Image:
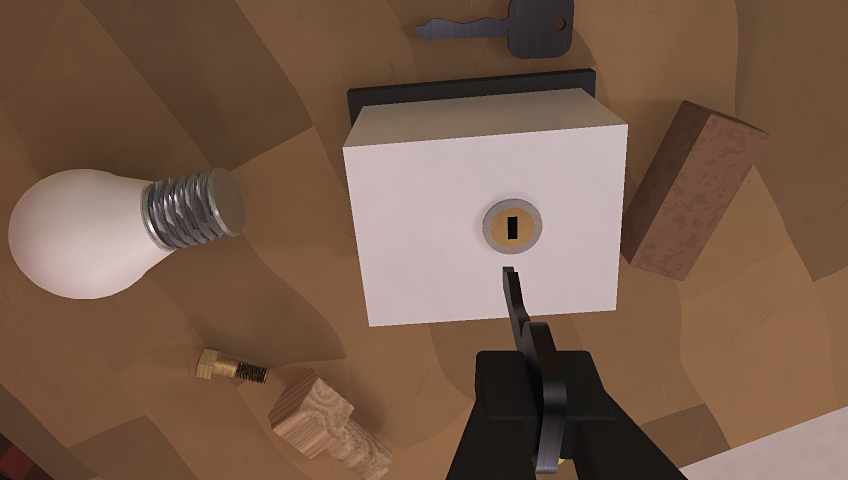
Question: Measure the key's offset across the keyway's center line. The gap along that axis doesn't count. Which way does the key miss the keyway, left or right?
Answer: left
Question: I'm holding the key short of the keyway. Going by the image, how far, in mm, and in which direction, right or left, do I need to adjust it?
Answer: 4 mm, right
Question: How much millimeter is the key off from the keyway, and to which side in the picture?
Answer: 4 mm to the left
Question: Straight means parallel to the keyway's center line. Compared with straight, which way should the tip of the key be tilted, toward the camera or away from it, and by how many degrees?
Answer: Away from the camera, 3°
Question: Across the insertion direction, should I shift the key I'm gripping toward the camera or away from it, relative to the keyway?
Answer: I should shift it away from the camera.
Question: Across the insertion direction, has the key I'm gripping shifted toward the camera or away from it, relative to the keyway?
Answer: It has shifted toward the camera.
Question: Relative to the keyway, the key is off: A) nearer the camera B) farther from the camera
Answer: A
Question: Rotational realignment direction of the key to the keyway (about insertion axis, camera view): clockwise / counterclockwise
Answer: counterclockwise
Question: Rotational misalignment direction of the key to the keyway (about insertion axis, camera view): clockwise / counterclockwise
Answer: clockwise
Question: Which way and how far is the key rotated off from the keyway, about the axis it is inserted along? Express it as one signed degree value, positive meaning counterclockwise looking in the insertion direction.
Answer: -5°
